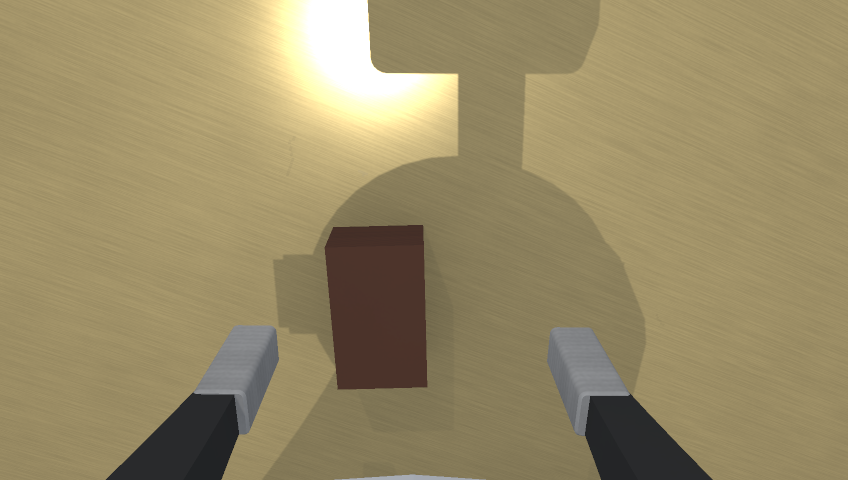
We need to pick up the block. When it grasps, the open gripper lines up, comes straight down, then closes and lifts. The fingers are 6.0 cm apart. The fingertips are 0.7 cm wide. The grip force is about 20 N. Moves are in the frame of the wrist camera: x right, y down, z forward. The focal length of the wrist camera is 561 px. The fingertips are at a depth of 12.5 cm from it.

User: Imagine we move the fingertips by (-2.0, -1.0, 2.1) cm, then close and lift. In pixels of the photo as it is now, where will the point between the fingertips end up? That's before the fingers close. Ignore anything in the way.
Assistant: (337, 291)

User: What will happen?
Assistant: The fingers miss it, and close on air.
